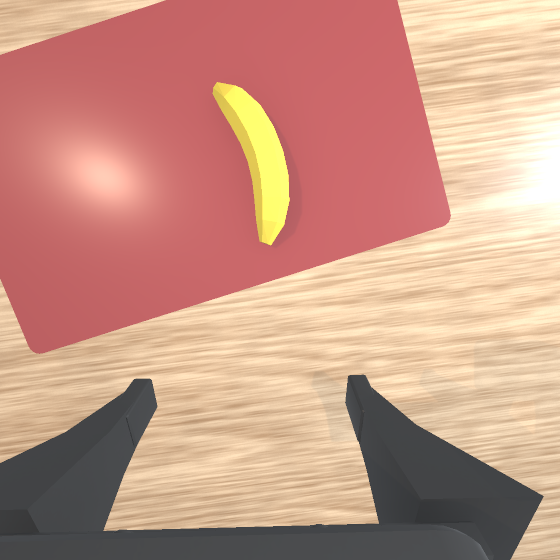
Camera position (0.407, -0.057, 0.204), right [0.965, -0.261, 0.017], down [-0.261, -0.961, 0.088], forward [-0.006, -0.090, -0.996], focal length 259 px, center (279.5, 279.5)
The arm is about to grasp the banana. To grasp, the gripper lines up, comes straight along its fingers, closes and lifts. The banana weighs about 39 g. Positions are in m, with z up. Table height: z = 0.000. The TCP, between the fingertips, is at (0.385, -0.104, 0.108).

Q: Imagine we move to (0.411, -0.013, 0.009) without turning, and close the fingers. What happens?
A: It's held firmly, and lifts cleanly.

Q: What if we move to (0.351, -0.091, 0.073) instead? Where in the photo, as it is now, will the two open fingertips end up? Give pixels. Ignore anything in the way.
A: (116, 350) and (260, 348)

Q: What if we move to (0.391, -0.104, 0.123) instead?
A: (153, 411) and (377, 406)

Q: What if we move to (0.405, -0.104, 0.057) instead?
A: (228, 338) and (355, 336)

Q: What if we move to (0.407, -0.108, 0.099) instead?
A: (219, 375) and (393, 372)
